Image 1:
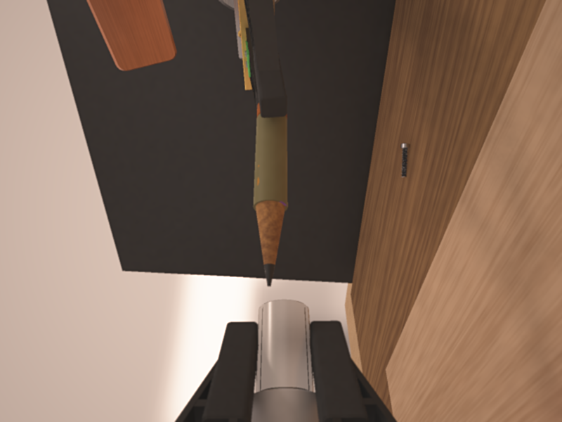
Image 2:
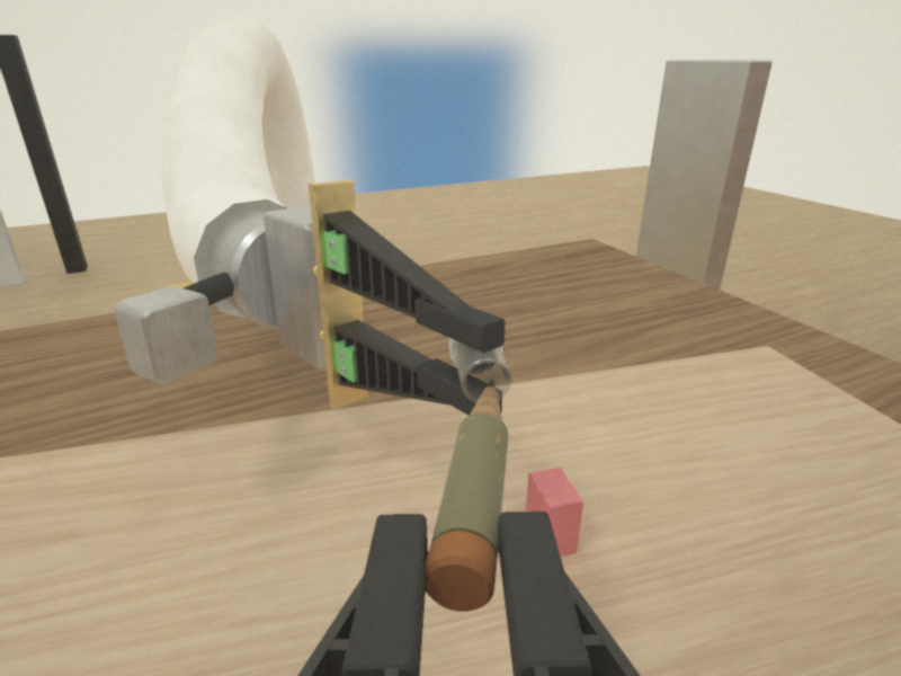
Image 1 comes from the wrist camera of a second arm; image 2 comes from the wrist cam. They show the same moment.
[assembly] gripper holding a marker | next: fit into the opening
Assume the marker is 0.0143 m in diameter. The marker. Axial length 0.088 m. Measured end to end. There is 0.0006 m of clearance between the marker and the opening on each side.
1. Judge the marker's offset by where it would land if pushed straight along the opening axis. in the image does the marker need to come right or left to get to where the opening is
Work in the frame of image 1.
right
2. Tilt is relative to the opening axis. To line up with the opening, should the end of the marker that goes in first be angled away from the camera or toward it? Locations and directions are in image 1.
toward
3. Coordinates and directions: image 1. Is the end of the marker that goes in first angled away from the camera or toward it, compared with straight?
away
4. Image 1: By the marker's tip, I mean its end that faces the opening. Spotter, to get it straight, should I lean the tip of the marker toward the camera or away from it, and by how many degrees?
Toward the camera, 13.3°
